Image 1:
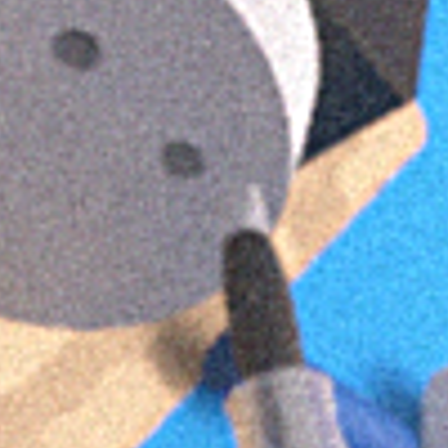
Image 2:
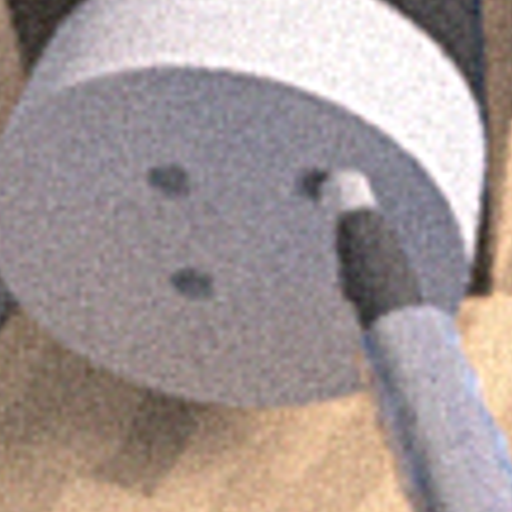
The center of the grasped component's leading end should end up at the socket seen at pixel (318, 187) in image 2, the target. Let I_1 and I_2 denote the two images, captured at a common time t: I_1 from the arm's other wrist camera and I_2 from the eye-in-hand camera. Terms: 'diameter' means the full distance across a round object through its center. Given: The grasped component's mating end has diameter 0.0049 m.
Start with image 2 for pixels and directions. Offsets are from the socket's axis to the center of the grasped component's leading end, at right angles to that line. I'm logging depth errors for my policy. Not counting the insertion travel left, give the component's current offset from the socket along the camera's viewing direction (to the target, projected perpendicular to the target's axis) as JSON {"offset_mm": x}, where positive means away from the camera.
{"offset_mm": -6.9}

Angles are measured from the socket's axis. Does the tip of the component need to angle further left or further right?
Further right

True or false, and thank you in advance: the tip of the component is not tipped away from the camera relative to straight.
False

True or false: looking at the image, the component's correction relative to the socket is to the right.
False
